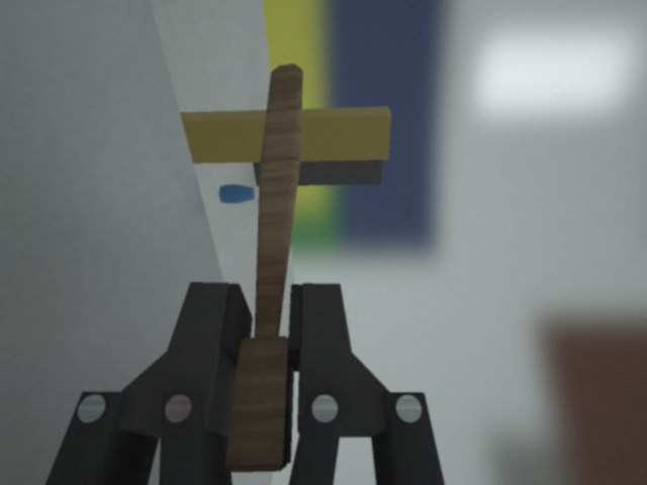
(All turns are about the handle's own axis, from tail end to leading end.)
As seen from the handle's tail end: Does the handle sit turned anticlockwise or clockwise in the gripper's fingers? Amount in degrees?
Anticlockwise, 9°
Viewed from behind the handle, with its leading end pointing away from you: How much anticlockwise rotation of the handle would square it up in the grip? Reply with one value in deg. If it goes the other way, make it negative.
-9
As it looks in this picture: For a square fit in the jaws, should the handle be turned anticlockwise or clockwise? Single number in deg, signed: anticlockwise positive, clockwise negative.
-9
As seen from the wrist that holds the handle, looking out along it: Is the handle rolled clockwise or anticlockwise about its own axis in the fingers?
Anticlockwise
